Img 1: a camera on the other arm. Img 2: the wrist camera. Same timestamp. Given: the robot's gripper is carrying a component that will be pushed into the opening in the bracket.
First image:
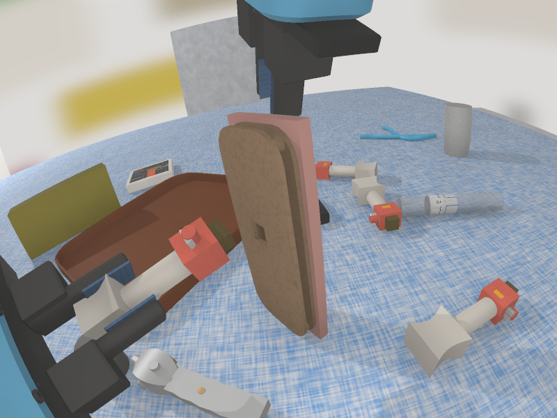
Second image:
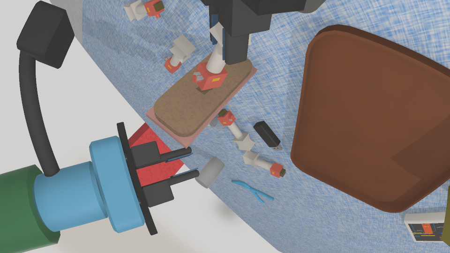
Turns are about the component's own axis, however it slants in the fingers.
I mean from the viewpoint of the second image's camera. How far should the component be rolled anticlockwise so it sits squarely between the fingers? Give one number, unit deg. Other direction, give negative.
-12
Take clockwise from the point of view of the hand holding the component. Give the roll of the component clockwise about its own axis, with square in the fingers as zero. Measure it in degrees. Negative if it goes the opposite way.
-12
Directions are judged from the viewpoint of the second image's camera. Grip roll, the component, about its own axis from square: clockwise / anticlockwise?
anticlockwise
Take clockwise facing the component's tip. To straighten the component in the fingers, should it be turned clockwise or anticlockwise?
anticlockwise
